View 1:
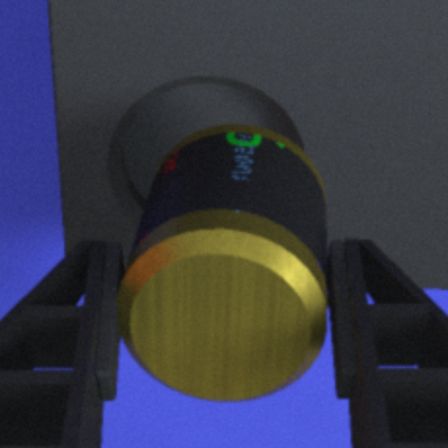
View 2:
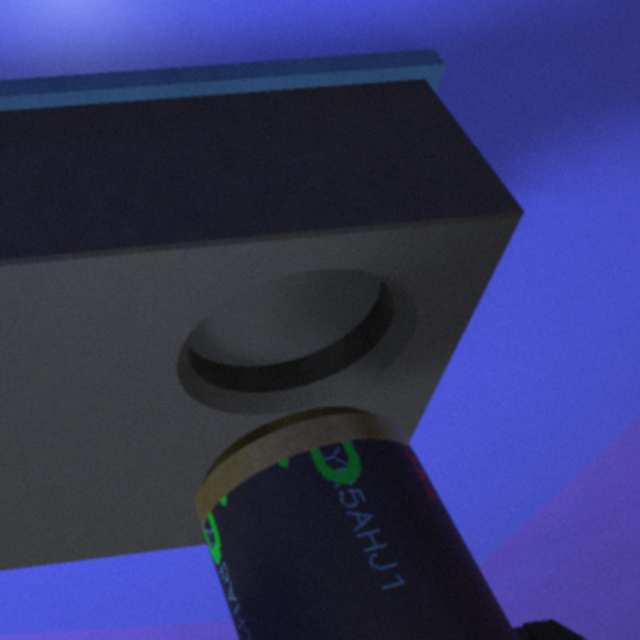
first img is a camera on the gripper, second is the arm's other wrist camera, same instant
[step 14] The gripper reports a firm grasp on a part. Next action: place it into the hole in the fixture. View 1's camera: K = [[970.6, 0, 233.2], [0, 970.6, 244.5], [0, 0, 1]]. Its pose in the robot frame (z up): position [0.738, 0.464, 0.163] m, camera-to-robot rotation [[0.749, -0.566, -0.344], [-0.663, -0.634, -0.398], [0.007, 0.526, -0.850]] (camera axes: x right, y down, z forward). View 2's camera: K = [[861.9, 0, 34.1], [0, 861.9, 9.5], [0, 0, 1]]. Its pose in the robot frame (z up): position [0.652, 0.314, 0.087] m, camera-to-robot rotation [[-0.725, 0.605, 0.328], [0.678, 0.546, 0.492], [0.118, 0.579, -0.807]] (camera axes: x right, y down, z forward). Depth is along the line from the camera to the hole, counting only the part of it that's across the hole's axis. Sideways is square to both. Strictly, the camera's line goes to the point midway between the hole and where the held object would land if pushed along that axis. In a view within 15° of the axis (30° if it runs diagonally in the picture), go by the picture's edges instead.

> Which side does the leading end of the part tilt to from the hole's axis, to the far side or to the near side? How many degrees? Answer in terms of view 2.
2° to the near side

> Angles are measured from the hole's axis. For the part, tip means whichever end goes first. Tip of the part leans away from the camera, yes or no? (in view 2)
No

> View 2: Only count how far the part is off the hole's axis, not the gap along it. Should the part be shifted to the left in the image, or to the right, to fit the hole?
It should be shifted to the right.

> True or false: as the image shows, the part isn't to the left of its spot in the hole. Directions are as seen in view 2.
False

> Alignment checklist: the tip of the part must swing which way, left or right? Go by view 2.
right

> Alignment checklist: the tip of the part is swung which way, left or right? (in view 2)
left
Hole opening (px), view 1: x=206, y=169
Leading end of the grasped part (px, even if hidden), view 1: x=239, y=197
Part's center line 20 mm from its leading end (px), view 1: x=228, y=272
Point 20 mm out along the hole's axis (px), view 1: x=204, y=235
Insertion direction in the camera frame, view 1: [-0.01, -0.53, 0.85]
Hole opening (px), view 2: x=296, y=347
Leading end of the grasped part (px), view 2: x=292, y=458
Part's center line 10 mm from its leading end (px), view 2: x=333, y=550
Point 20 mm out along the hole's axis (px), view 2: x=364, y=513
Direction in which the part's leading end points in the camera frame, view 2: [-0.20, -0.58, 0.79]
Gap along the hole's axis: 12.5 mm
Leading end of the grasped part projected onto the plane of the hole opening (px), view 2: x=257, y=360
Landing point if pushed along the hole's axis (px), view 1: x=238, y=158

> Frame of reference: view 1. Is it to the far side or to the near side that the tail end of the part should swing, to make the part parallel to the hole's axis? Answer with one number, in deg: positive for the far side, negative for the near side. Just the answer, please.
0

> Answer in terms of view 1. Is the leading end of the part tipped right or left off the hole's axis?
Right

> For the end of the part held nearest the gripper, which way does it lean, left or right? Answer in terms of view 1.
left
